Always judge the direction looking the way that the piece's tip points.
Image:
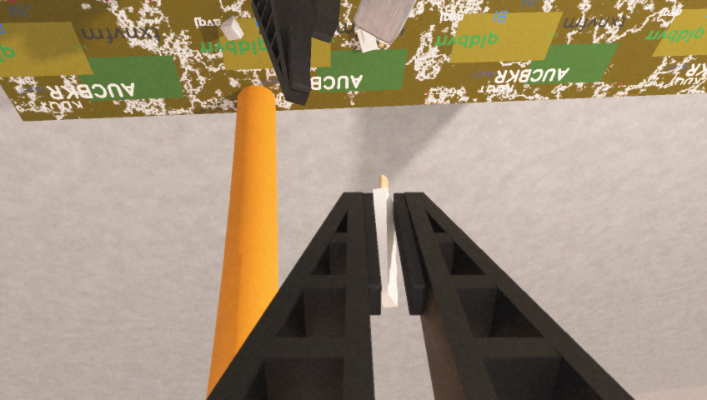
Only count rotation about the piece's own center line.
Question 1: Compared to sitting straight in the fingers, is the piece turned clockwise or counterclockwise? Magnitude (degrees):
18° counterclockwise
